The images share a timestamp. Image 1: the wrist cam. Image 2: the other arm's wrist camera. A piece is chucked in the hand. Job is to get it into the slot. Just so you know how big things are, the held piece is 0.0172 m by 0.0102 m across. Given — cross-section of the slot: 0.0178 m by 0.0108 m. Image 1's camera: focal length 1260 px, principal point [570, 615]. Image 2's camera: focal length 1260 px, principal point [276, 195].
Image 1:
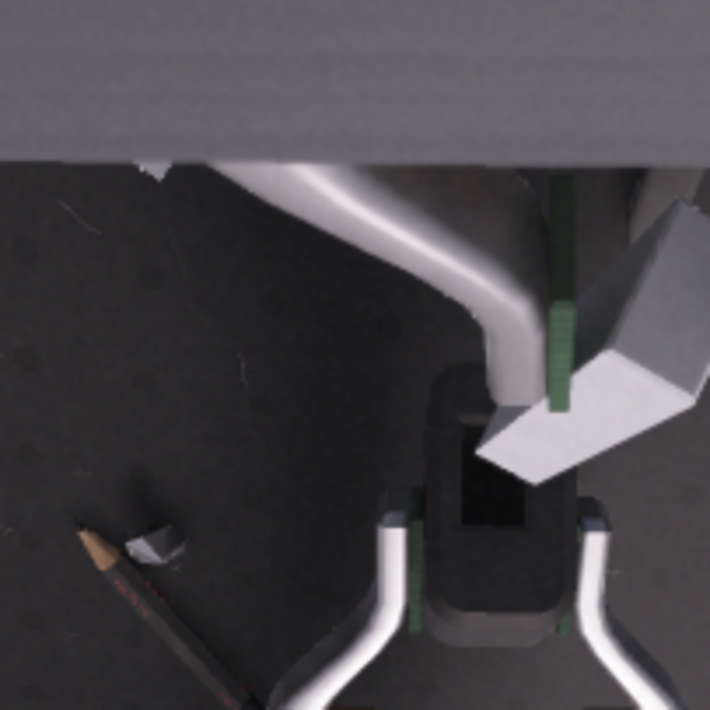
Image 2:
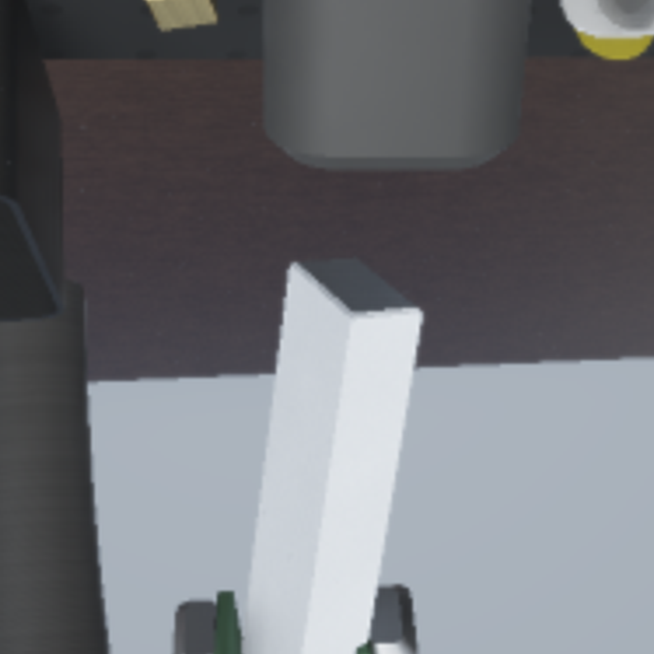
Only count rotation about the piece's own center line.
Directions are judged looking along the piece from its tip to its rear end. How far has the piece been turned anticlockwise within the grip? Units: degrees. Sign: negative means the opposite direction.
27

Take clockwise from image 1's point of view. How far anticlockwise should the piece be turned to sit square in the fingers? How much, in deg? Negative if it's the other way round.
27

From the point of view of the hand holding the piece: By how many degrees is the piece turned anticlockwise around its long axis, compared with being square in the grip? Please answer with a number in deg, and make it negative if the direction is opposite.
-27

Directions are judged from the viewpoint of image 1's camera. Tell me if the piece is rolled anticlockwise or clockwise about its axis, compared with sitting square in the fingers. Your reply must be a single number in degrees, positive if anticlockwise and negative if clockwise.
-27
